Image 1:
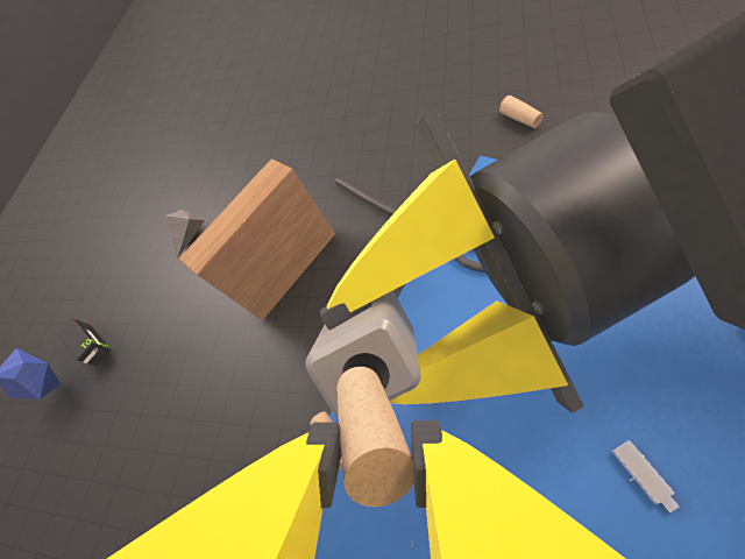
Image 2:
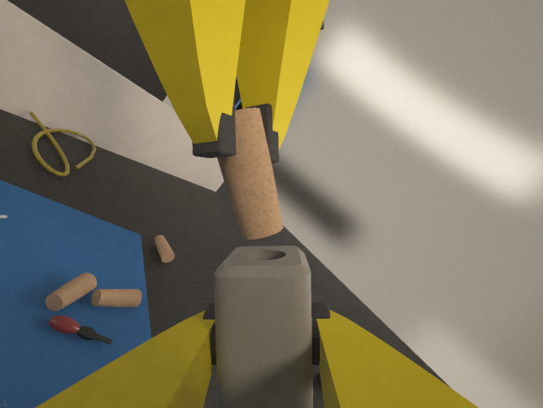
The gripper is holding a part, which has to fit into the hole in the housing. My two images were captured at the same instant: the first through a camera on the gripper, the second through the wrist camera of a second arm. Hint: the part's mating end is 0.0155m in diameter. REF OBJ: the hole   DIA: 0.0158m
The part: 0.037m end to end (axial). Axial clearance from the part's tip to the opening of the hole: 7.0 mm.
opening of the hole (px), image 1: [365, 375]
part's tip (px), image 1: [358, 385]
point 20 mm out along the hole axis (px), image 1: [360, 406]
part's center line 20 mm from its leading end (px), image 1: [368, 428]
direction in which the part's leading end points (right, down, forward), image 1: [-0.16, -0.31, 0.94]
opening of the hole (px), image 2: [261, 254]
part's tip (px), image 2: [263, 232]
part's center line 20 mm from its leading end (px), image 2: [247, 171]
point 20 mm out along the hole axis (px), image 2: [259, 191]
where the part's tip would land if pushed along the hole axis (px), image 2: [263, 253]
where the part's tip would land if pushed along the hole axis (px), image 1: [360, 376]
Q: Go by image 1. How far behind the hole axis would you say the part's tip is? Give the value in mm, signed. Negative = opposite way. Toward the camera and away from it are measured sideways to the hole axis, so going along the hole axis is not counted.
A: 0
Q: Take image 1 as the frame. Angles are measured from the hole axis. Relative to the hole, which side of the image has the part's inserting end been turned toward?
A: Left
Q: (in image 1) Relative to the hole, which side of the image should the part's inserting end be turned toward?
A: Right
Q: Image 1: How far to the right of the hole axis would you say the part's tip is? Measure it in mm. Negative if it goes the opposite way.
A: -2
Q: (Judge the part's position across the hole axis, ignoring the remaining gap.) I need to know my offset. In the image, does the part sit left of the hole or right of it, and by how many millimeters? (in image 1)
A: Left of it, 2 mm
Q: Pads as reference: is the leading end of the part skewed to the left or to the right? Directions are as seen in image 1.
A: left
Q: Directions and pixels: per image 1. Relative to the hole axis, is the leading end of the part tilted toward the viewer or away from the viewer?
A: toward
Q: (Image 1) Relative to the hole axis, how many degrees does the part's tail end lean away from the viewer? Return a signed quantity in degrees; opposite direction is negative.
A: 5
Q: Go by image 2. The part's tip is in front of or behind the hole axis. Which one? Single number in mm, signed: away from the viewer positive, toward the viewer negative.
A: 1
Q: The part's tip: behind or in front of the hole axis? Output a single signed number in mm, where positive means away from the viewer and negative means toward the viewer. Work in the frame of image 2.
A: 1
